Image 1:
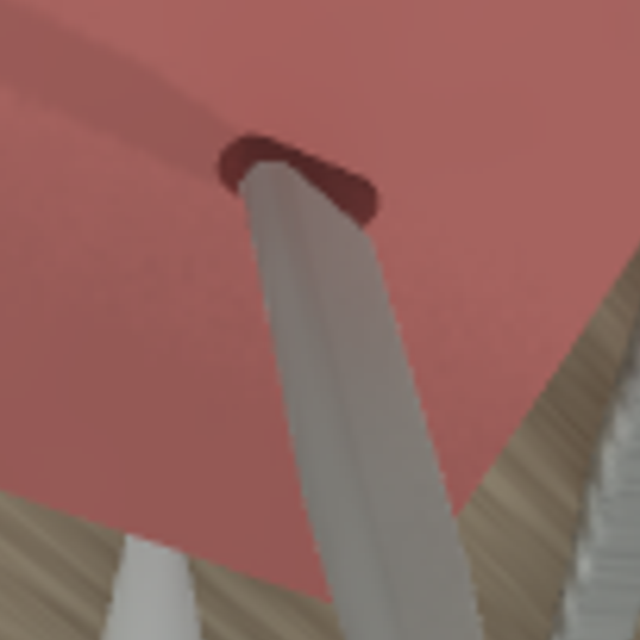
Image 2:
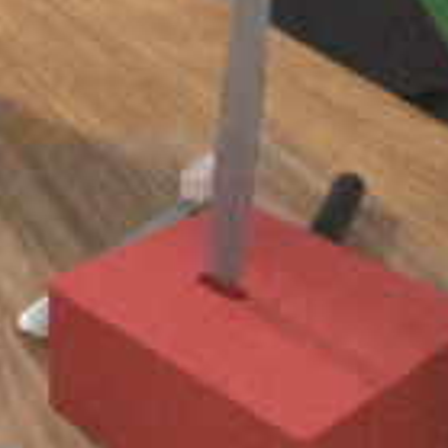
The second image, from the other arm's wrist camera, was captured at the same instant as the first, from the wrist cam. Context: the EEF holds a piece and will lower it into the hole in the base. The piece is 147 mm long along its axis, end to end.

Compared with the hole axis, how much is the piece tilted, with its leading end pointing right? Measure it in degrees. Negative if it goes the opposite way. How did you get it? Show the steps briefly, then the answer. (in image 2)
Leading end at x=221, y=278
50 mm back along its center line: x=241, y=100
If it were straight, that would be at x=233, y=97
The difference has a component of 7.8 px right
At about 4.26 px/mm, that's 7.8 / 4.26 = 1.8 mm
Its tail end leans asin(1.8 / 50) = 2° that way, so its leading end points left
Answer: -2
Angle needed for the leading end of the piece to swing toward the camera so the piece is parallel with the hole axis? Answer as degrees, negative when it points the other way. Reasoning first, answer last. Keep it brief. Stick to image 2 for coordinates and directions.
If it were straight, the piece would be seen about 59° from end-on
It's seen about 57° from end-on
Its tail end leans 59 - 57 = 2° toward the camera, so its leading end points away from the camera
Answer: 2
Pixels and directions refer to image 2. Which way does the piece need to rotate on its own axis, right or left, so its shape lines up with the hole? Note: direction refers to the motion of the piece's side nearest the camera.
Right
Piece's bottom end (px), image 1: x=303, y=199
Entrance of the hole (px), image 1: x=299, y=185
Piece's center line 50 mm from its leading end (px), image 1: x=380, y=509
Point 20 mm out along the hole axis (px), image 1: x=335, y=294
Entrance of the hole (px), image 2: x=221, y=286
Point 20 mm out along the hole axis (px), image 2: x=225, y=218
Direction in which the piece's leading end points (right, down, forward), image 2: [-0.06, 0.89, 0.46]
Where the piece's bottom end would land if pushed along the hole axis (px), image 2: x=221, y=286
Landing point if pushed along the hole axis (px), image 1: x=299, y=185
